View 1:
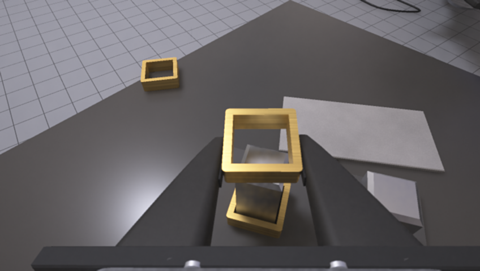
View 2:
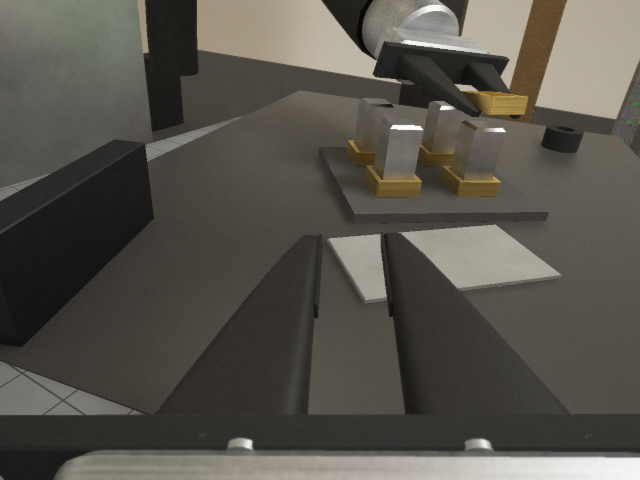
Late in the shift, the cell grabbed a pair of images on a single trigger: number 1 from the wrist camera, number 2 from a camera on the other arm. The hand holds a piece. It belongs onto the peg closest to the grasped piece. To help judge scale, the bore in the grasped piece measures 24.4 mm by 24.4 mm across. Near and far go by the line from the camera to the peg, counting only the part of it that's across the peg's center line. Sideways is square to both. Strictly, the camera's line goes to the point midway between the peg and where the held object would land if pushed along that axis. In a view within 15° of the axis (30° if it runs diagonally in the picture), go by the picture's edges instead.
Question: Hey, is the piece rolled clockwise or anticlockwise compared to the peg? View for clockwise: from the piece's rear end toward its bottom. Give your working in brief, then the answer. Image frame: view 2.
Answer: Across its bottom, its midline runs from (473, 108) to (507, 114)
Matched to the peg, that would run from (478, 108) to (502, 114)
So it's rolled about 15° anticlockwise
Answer: anticlockwise
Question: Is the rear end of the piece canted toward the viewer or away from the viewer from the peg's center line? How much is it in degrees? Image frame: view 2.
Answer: away, 5°
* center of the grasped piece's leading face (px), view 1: (260, 151)
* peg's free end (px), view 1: (263, 164)
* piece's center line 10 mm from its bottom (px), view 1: (261, 139)
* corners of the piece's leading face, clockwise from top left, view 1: (227, 123), (292, 123), (298, 183), (224, 183)
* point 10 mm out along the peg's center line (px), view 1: (265, 151)
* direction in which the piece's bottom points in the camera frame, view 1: [0.03, 0.55, 0.84]
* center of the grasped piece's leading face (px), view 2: (490, 111)
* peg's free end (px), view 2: (483, 124)
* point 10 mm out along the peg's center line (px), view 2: (487, 109)
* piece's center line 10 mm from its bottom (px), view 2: (493, 95)
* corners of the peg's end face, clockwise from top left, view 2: (465, 120), (489, 120), (502, 128), (477, 127)
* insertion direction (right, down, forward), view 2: [-0.07, 0.87, 0.49]
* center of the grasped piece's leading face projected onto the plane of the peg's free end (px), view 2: (486, 124)
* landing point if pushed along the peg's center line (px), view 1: (259, 162)
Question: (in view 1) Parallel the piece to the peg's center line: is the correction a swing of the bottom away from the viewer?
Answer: no
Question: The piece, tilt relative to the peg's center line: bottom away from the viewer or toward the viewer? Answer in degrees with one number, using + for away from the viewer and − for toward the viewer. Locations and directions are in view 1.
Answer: 6
